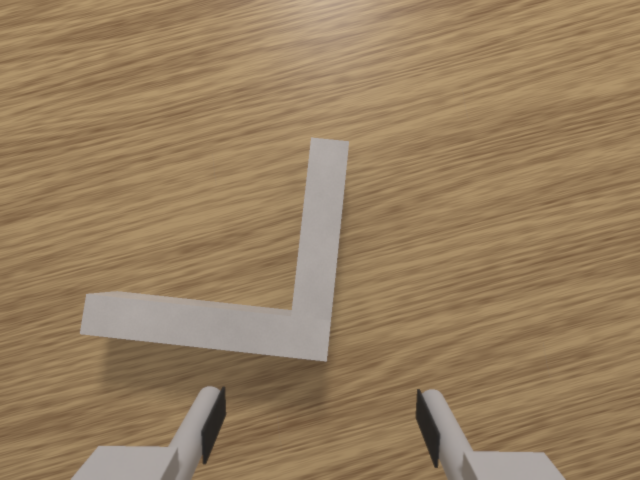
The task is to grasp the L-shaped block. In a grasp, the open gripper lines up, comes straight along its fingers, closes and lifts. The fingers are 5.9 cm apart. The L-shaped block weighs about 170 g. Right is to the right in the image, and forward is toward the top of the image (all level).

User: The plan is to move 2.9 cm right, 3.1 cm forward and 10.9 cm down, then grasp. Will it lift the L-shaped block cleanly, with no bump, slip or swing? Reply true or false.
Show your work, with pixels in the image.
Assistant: Open fingertips: [320, 285] and [415, 287]
Their height above the table: 1.9 cm
Way in: a finger hits the L-shaped block at [318, 301].
Answer: false

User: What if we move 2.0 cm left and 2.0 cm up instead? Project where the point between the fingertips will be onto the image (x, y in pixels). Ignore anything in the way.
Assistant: [241, 429]

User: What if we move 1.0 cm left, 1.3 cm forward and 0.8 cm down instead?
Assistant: [289, 354]

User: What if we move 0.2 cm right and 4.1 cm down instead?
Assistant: [326, 367]

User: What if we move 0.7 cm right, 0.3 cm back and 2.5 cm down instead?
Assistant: [340, 385]

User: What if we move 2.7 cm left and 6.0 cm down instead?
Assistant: [265, 357]

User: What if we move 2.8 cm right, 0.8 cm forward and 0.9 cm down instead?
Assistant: [403, 366]

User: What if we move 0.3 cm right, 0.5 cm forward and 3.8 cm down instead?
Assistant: [329, 356]

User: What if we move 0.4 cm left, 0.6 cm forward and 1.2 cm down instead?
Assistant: [308, 372]
